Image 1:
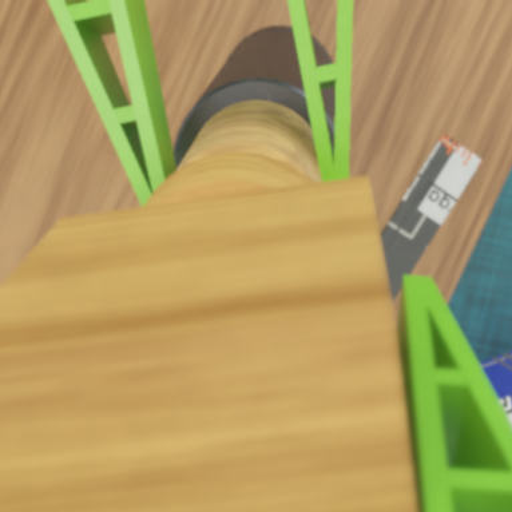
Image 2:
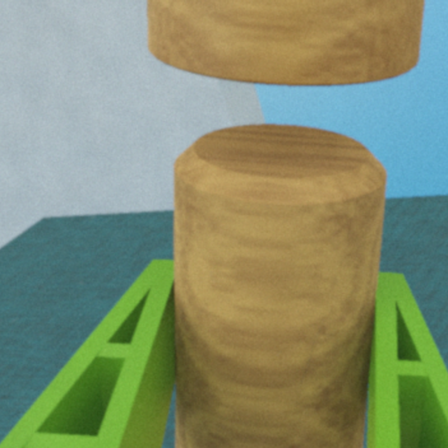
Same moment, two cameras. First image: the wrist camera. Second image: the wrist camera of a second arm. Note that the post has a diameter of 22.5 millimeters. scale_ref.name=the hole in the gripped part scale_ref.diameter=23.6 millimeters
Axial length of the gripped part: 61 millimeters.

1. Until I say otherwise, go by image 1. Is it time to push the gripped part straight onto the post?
No. Shift the gripped part 1.0 mm to the left and 1.4 mm toward the viewer. Then push it straight on.
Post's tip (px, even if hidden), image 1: (240, 229)
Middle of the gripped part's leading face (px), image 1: (240, 260)
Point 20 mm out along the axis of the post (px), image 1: (228, 272)
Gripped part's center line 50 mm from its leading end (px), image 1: (199, 425)
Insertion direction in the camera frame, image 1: [0.04, -0.36, 0.93]
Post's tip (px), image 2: (281, 148)
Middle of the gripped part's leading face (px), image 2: (283, 53)
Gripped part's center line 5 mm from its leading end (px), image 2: (285, 2)
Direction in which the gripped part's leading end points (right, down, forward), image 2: [-0.05, 0.89, 0.46]
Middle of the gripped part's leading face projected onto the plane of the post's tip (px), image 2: (280, 143)
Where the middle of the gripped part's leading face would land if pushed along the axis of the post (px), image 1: (245, 241)
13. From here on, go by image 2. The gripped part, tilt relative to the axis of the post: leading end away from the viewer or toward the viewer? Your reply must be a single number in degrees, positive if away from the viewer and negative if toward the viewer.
-0.1
